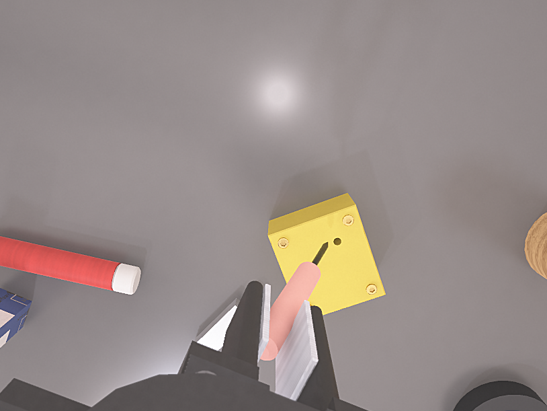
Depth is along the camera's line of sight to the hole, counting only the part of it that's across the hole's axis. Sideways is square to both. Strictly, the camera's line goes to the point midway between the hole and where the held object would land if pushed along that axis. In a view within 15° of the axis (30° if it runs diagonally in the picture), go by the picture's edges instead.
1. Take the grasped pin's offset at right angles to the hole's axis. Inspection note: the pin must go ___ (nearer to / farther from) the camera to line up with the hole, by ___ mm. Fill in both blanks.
Farther from, 3 mm

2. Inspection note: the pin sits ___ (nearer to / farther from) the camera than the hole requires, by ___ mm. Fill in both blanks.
Nearer to, 3 mm

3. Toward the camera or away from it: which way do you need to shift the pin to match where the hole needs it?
Away

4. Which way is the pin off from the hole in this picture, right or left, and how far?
Left, 4 mm

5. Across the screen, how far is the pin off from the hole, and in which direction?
4 mm to the left

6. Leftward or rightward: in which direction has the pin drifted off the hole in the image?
Leftward

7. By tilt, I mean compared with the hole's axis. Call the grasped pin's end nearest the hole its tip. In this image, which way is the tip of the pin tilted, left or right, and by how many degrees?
Right, 21.5 degrees

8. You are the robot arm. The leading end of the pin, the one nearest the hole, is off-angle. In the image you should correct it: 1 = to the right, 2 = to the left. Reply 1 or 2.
2

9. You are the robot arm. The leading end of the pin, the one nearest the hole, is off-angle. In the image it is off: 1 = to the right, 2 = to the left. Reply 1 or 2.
1
